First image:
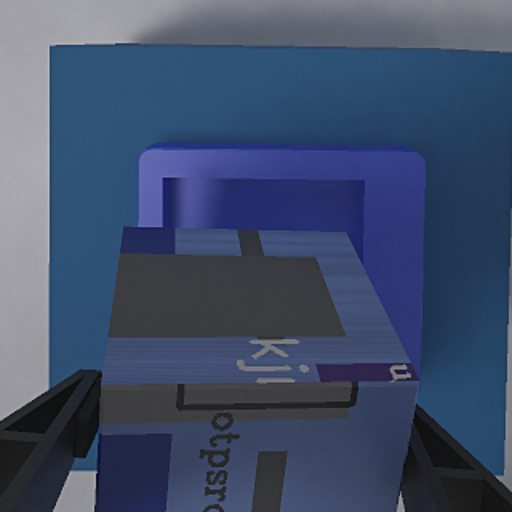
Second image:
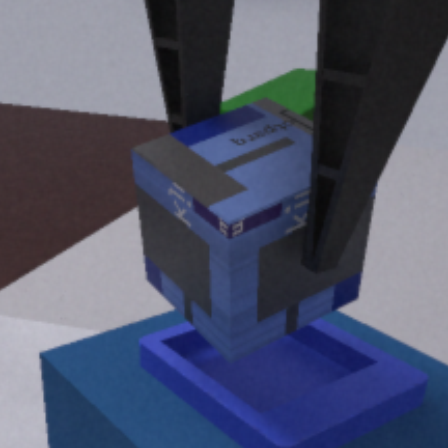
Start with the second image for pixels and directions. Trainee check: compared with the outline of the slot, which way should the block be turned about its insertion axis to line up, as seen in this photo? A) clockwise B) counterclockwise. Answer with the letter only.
B
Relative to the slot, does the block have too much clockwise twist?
Yes.
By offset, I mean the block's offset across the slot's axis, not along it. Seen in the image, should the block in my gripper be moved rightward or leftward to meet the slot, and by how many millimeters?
Rightward, 7.9 mm
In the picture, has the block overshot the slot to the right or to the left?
It has overshot to the left.
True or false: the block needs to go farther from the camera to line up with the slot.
False
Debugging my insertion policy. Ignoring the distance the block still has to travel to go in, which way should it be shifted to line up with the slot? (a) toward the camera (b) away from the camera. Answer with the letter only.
a
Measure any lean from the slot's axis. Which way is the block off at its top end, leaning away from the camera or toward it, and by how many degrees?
Toward the camera, 15°
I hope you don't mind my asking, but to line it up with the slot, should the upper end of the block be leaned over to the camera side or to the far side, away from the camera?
Far side
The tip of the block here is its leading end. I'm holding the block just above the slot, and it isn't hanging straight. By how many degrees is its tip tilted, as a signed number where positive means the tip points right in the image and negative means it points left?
3°
